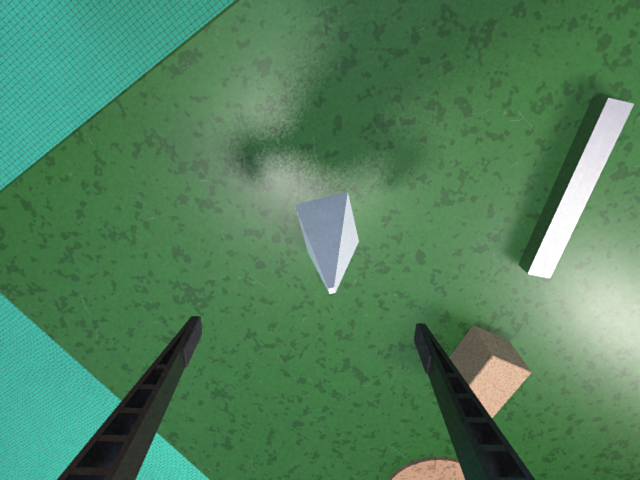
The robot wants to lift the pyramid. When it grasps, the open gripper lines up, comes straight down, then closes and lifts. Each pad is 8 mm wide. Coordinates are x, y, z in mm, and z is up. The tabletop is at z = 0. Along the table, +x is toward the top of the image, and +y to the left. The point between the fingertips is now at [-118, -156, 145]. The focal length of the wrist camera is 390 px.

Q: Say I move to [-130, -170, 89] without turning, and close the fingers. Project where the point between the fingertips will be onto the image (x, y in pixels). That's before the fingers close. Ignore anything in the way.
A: [337, 285]

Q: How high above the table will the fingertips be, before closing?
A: 89 mm

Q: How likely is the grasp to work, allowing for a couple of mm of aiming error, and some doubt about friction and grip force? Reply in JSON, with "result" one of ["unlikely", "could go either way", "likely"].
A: {"result": "likely"}

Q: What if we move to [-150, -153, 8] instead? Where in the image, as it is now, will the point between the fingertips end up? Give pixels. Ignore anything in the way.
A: [308, 255]

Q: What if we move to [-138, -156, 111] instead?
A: [310, 320]
